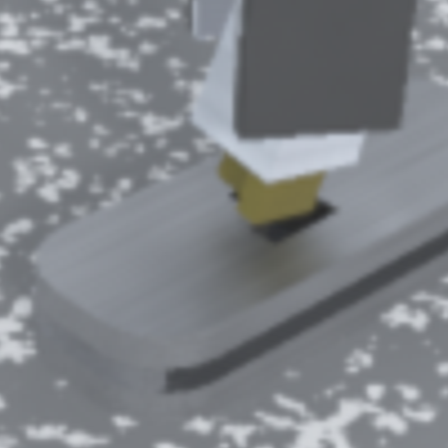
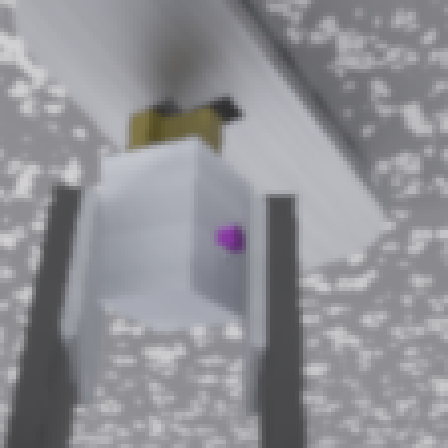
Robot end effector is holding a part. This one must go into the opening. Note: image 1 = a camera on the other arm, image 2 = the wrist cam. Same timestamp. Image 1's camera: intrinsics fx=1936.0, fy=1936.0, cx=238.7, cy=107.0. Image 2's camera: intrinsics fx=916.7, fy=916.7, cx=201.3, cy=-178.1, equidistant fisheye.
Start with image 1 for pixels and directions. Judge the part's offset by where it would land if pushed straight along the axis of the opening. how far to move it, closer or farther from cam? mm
farther, 3.7 mm
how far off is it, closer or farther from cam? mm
closer, 3.7 mm
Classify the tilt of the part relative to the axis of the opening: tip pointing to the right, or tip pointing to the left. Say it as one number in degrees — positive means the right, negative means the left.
-14
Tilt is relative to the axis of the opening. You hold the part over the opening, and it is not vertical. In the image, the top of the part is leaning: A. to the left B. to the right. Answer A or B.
B
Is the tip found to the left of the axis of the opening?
yes
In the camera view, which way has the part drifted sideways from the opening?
To the left
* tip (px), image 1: (254, 196)
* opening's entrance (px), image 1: (274, 207)
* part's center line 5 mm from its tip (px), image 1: (264, 165)
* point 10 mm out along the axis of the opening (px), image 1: (278, 145)
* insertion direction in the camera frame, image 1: [-0.05, 0.87, 0.49]
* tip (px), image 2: (182, 121)
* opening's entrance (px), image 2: (200, 120)
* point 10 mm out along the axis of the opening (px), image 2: (200, 168)
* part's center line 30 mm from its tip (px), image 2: (172, 309)
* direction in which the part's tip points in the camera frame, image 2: [0.03, -0.67, 0.74]
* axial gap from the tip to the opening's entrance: 3.9 mm
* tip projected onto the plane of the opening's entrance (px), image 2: (183, 103)
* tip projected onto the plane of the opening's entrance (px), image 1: (252, 220)
